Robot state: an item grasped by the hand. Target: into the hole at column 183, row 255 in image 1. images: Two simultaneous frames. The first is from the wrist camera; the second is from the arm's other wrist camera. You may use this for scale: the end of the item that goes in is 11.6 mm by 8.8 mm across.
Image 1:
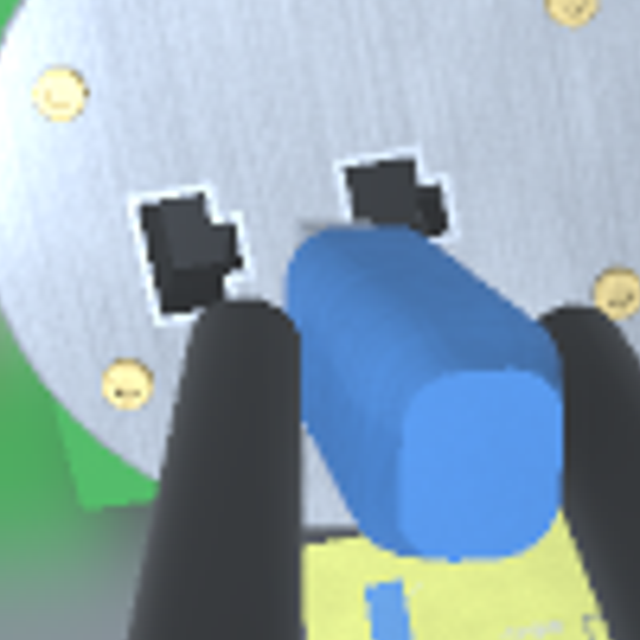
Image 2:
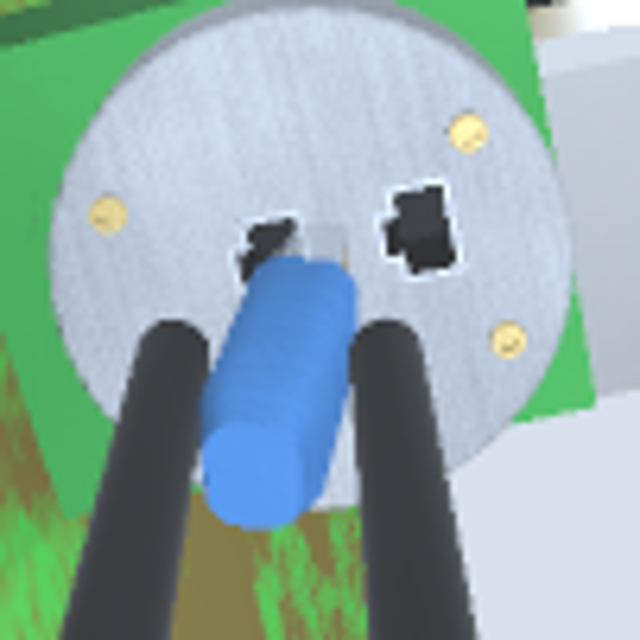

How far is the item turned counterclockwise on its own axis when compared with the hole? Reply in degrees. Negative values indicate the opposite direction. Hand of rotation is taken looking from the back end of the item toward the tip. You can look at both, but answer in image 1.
-13
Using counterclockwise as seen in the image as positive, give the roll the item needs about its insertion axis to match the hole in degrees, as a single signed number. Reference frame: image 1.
13
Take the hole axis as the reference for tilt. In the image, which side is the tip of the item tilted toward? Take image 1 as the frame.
Left
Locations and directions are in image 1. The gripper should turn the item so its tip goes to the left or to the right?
So the tip goes to the right.
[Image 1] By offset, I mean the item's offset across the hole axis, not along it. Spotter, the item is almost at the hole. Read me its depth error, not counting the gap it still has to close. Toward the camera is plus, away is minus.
+2 mm
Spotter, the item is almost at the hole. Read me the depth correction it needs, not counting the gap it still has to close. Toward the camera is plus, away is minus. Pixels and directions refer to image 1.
-2 mm
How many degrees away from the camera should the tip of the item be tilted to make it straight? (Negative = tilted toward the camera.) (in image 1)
-7°
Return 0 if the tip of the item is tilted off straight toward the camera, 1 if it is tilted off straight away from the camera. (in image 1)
1
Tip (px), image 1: (330, 282)
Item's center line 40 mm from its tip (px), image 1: (441, 418)
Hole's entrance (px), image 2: (425, 230)
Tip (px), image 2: (322, 264)
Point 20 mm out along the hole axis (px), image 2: (438, 280)
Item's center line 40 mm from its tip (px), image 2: (268, 428)
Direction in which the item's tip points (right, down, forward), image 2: [0.15, -0.49, 0.86]
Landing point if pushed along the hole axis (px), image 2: (321, 239)
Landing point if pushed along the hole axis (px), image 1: (328, 249)
